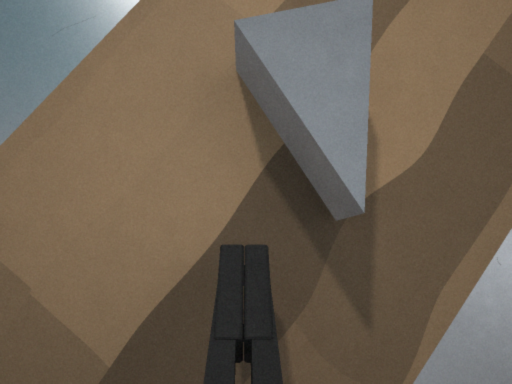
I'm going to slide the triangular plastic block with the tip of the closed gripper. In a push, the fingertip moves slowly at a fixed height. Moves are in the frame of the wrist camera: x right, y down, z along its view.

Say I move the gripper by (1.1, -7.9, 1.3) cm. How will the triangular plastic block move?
It slides, and turns clockwise by about 20° (seen from above).
